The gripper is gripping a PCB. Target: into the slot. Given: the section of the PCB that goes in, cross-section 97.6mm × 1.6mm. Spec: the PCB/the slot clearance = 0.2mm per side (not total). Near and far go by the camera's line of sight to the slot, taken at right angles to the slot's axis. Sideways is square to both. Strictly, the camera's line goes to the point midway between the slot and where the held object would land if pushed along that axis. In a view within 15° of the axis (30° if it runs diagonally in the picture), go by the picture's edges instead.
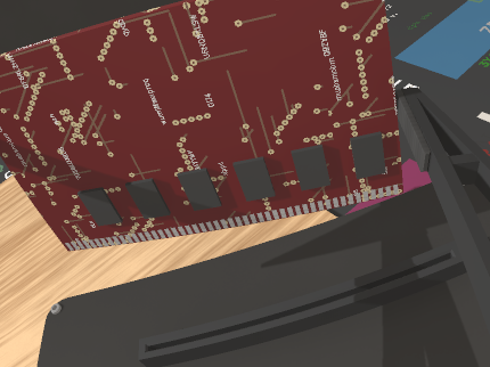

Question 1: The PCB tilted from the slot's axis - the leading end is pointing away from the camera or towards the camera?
Away

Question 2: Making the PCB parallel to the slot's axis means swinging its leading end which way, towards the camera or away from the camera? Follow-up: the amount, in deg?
3 deg towards

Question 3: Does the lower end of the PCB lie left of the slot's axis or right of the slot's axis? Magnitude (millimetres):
5.0 mm left

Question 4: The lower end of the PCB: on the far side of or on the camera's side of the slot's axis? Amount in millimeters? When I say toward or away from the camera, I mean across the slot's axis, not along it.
13.4 mm to the far side

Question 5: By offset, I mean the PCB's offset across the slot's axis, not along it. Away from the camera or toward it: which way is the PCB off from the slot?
away

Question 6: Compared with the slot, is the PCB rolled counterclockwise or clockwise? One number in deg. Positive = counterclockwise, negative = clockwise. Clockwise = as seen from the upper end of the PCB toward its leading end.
-6

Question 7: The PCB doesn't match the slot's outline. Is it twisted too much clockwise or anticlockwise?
clockwise

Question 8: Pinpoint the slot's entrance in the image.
[294, 309]

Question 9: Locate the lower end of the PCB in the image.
[223, 227]

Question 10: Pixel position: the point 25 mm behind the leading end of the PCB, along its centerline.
[193, 160]

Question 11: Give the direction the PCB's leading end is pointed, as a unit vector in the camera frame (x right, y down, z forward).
[0.23, 0.80, 0.55]

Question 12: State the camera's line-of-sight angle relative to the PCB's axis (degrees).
44

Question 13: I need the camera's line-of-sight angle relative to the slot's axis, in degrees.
35

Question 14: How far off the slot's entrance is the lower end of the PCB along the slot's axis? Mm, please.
31.0 mm

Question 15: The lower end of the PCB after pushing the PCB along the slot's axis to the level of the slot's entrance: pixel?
[261, 288]

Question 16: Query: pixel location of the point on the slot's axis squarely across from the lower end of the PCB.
[258, 248]

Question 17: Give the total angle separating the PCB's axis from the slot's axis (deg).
6
